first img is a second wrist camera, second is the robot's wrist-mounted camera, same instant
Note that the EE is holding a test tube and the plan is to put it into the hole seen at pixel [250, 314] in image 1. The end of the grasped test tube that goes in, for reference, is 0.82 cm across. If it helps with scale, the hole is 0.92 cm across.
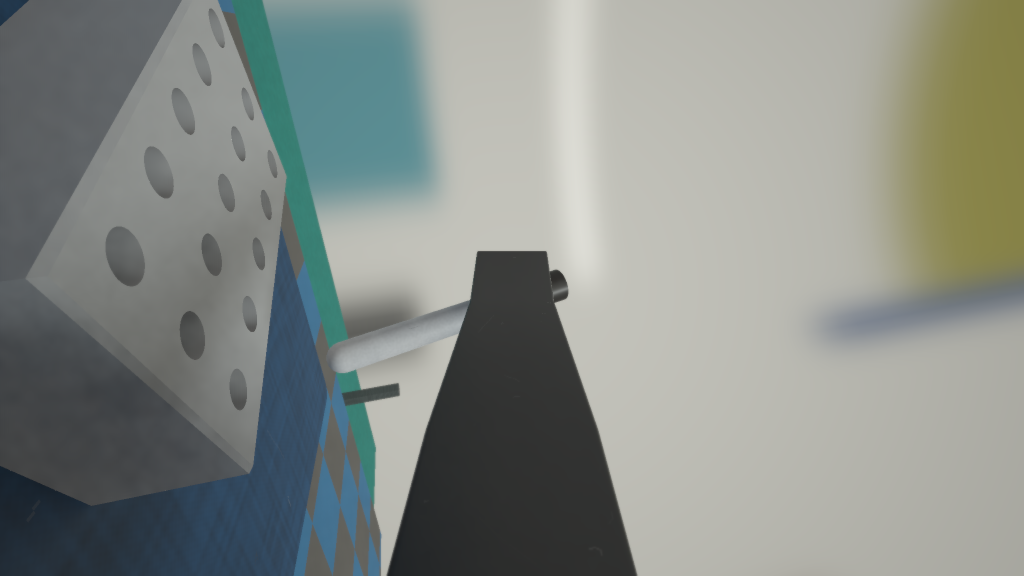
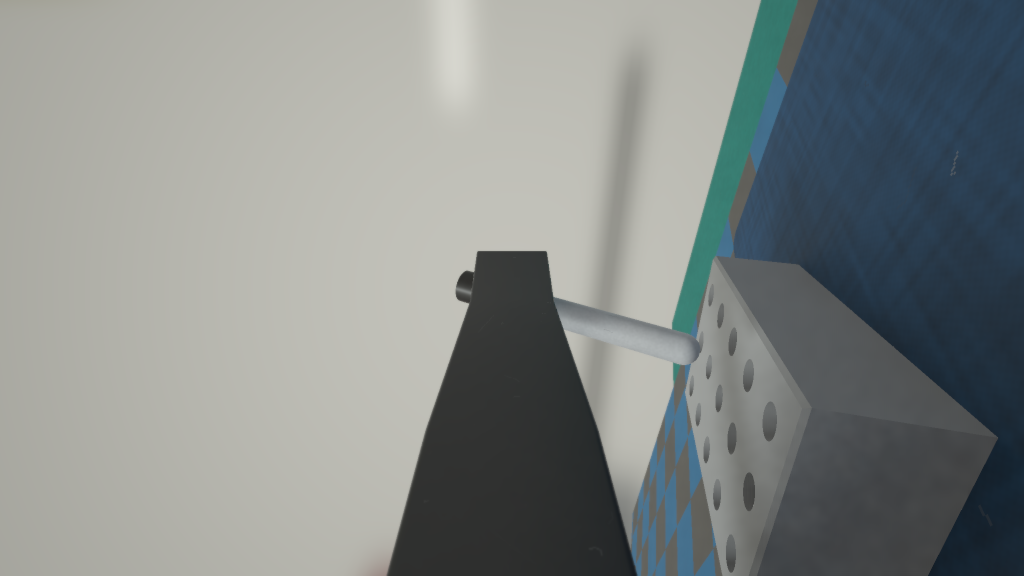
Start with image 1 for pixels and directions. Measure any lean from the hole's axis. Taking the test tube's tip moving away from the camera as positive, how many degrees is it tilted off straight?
-10.5°

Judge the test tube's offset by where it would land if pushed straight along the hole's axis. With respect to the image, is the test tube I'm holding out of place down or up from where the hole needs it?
down

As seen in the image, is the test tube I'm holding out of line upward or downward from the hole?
downward

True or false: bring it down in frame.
False

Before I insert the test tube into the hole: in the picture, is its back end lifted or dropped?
Lifted

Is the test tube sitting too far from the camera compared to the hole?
Yes

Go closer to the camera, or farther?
Closer.
